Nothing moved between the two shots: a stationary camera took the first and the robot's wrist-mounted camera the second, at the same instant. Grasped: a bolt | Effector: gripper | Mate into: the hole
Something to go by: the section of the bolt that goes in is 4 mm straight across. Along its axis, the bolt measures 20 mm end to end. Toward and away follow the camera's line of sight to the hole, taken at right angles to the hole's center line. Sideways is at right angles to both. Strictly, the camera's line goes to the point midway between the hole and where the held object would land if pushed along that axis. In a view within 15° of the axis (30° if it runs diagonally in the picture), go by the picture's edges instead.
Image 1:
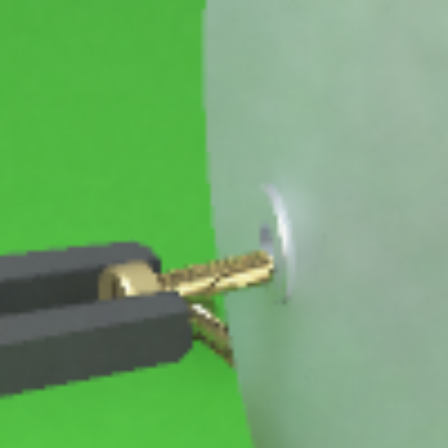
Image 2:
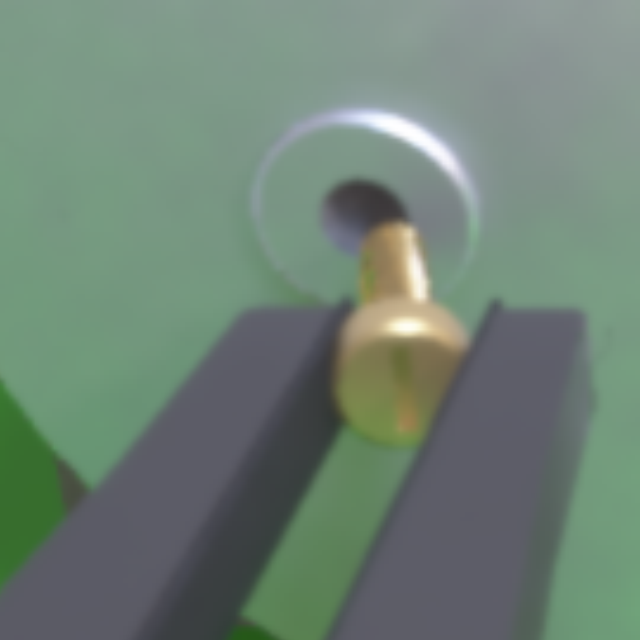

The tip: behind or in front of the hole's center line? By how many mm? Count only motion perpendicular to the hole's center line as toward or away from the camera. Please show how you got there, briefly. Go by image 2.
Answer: Image 2: tip at (392, 253), hole at (364, 219)
Image 1: tip at (265, 266), hole at (267, 244)
Let g be the gap along the axis, d the offset away from image 2's camera, and s the offset to the right in image 2
s ≈ 2.5 mm
In image 2 it looks 0.9 mm out along the axis: 0.5 g + 0.87 d - 0.01 s = 0.9
In image 1 it looks 0.5 mm out along the axis: 0.96 g + 0.23 d - 0.13 s = 0.5
Solving: g = 0.7 mm, d = 0.7 mm
Answer: 0.7 mm behind

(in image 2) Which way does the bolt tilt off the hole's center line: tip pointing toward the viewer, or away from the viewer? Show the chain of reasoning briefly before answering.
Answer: Tip at (392, 253)
20 mm back along its center line: (404, 385)
If it were straight, that would be at (297, 414)
The difference has a component of 67.5 px toward the viewer
At about 15.6 px/mm, that's 67.5 / 15.6 = 4.3 mm
Its back end leans asin(4.3 / 20) = 12° that way, so its tip points away from the viewer
Answer: Away

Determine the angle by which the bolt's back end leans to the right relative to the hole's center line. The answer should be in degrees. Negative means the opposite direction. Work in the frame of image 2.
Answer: 12
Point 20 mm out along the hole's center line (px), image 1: (98, 268)
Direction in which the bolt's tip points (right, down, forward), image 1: [0.79, -0.13, 0.60]
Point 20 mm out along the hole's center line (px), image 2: (265, 376)
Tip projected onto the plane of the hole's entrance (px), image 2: (395, 248)
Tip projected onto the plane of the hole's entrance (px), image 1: (271, 265)

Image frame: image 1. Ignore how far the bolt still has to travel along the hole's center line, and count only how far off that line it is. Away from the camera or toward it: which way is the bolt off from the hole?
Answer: toward

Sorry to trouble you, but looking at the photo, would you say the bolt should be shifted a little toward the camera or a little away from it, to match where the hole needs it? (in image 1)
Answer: away

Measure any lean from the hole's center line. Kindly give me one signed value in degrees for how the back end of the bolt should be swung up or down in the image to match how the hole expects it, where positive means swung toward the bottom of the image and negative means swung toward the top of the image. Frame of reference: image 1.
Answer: -4°

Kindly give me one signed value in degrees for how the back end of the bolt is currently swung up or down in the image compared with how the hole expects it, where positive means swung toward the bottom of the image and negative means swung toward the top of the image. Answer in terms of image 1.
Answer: +4°
